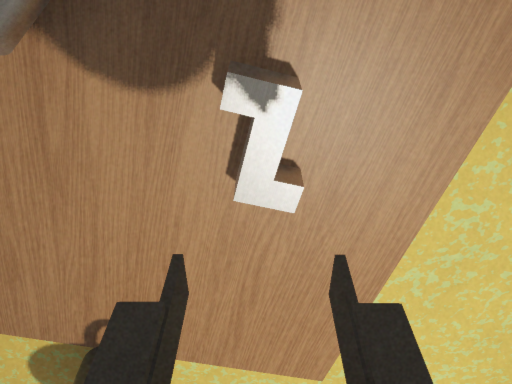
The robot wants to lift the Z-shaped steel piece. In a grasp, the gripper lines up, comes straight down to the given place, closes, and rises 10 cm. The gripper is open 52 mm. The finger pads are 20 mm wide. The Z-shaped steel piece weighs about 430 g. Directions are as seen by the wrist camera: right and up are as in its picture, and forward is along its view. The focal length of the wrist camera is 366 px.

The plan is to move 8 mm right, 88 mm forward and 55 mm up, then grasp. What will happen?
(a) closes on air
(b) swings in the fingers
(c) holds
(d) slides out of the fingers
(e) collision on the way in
c

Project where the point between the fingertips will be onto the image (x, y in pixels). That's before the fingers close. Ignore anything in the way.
(271, 148)

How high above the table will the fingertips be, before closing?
14 mm

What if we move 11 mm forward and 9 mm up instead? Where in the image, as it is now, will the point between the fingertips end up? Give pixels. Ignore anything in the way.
(258, 243)

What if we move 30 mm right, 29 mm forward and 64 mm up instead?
(327, 111)

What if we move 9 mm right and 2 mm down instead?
(284, 277)

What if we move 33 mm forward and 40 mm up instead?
(258, 168)
